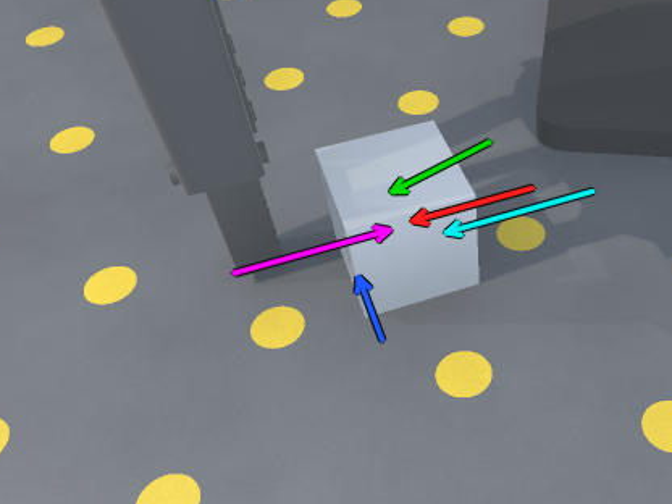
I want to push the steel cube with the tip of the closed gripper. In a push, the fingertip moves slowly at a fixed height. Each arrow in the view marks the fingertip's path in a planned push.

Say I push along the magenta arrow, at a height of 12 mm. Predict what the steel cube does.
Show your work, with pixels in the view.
The push goes from (234, 272) to (389, 230).
In the view, it goes mostly right.
The center of mass is at (399, 218). Projected to the push's height, it's at (400, 227).
The push's line passes through the center of mass.
Pushing right, through the center of mass, slides it with almost no turn.
Answer: It slides along with almost no turn.
